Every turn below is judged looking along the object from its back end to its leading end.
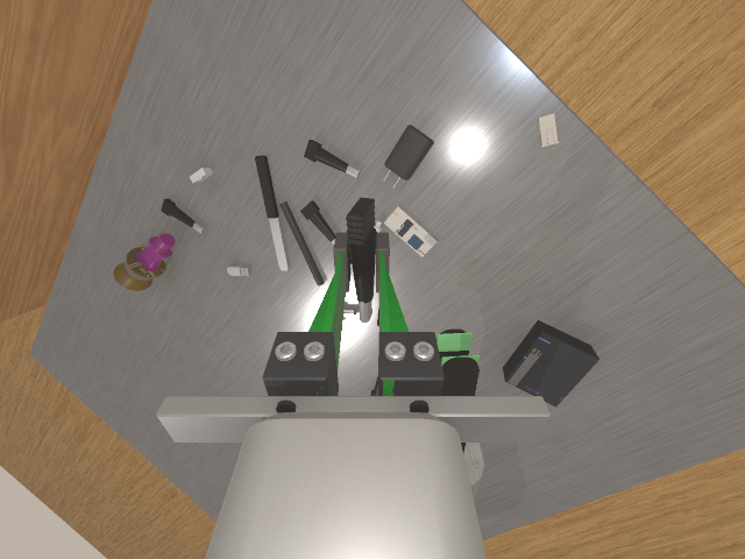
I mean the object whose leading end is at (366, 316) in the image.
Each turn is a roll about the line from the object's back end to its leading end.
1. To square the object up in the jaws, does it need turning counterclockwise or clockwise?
Counterclockwise

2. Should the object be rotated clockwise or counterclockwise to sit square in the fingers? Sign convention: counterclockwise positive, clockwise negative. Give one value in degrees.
15.7
